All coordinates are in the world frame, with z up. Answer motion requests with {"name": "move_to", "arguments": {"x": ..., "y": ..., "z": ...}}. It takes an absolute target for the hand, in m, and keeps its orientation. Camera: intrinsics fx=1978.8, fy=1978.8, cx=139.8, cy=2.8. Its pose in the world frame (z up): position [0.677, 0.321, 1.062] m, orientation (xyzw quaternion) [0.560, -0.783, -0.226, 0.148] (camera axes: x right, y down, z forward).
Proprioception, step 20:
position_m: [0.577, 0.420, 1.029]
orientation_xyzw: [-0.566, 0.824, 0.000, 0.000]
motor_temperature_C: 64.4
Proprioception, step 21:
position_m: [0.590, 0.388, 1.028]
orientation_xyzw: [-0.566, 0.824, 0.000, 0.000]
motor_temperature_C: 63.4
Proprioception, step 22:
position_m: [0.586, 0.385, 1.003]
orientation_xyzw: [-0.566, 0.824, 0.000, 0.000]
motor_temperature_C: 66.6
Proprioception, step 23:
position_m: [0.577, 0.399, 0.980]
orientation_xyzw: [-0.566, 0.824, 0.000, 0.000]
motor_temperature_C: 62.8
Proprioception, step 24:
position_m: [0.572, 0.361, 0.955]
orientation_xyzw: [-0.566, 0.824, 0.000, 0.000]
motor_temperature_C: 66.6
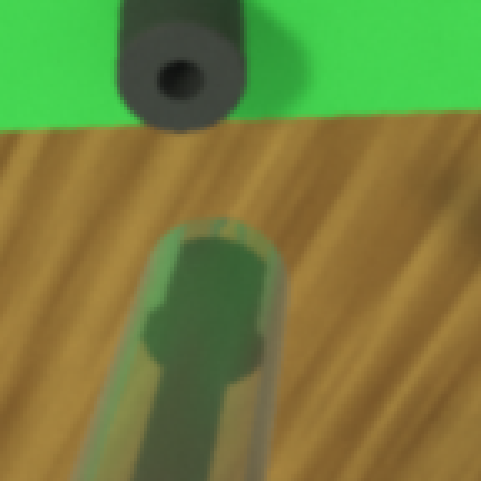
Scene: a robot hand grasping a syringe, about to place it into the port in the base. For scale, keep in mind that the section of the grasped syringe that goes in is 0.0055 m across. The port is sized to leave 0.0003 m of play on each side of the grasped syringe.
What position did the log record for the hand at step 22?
[0.586, 0.385, 1.003]
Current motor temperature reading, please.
66.6 C
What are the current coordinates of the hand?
[0.572, 0.361, 0.955]
